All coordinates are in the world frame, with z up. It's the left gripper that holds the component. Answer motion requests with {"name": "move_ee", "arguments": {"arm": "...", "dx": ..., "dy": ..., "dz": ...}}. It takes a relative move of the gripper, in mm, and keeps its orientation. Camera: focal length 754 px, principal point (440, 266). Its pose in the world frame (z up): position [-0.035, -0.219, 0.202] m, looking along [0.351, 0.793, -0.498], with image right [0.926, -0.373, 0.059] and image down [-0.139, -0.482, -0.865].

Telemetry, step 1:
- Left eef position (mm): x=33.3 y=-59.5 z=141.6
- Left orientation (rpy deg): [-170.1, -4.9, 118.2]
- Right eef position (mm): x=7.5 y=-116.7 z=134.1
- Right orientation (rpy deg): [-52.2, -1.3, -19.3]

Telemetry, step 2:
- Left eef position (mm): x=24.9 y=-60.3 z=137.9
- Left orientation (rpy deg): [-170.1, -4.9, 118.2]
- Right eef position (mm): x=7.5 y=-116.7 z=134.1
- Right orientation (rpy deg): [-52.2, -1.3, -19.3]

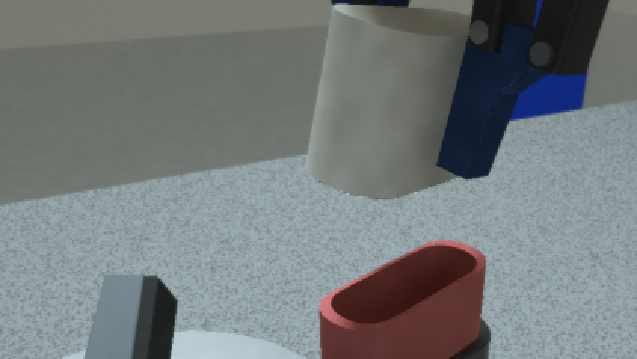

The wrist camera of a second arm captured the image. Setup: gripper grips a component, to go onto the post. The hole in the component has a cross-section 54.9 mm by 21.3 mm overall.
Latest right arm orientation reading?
[-52.2, -1.3, -19.3]
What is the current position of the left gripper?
x=24.9 y=-60.3 z=137.9
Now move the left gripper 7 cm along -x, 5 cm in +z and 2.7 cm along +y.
{"name": "move_ee", "arguments": {"arm": "left", "dx": -70.0, "dy": 27.0, "dz": 50.0}}
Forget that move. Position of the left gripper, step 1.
x=33.3 y=-59.5 z=141.6
